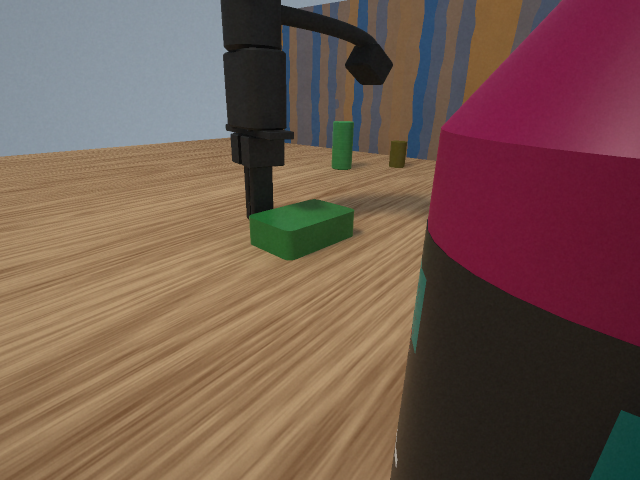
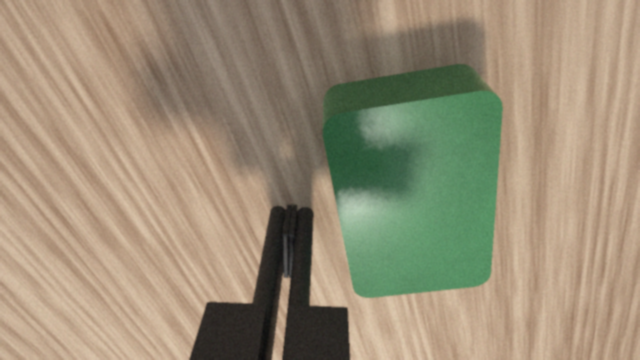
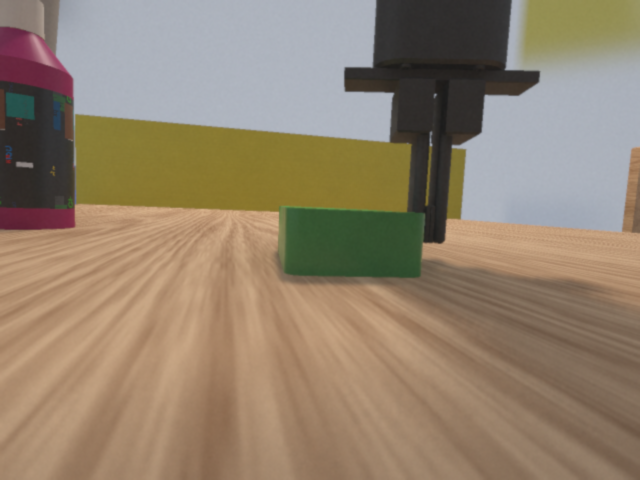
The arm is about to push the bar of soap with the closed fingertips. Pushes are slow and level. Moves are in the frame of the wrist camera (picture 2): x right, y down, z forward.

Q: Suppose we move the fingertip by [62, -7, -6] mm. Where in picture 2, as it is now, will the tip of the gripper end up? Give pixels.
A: [446, 209]

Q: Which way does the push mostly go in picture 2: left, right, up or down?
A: right

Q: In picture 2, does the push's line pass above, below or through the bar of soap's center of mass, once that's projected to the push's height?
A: Below it

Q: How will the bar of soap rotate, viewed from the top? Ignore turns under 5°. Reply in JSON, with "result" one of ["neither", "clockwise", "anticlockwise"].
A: {"result": "anticlockwise"}

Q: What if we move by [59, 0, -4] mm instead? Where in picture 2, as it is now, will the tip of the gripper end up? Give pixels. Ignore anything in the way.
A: [439, 226]

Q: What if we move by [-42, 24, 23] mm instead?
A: [207, 271]
